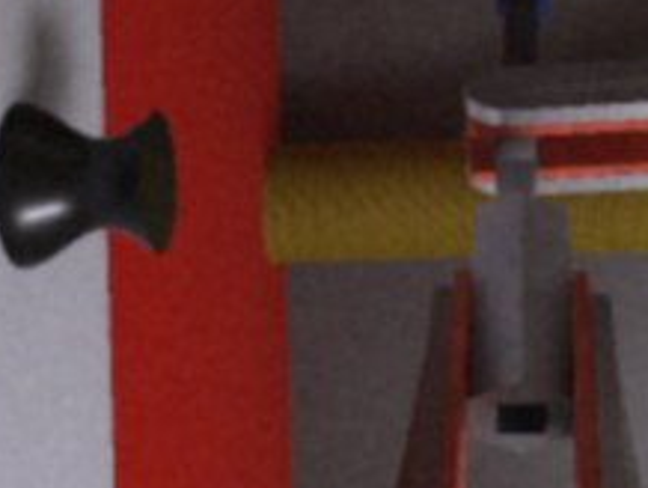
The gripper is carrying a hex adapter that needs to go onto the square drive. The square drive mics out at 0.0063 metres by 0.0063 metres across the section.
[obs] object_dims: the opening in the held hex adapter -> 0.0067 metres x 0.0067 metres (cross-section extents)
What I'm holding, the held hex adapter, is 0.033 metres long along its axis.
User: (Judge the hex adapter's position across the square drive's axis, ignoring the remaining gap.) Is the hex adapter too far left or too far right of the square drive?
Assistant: right
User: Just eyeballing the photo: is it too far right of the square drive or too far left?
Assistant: It's too far right.
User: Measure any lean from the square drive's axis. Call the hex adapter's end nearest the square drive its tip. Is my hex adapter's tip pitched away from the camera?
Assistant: No.
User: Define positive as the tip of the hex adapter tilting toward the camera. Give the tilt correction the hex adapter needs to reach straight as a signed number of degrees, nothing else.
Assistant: -9
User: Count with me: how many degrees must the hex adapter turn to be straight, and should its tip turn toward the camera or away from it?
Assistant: 9 degrees, away from the camera.
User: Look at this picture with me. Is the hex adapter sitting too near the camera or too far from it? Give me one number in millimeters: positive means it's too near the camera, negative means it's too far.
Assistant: -1 mm
